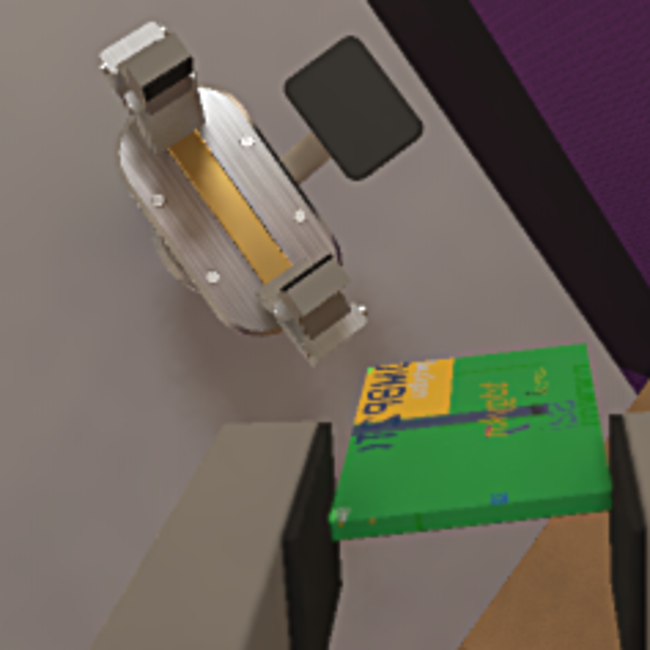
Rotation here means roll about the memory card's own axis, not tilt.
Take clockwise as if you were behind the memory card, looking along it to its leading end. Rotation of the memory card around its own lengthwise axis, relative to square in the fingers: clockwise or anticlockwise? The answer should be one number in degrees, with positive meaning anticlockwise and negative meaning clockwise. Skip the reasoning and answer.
5

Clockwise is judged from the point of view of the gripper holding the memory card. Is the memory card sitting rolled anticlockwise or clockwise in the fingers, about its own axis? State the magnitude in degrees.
anticlockwise, 5 degrees

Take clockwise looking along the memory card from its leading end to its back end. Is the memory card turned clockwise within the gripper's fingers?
yes
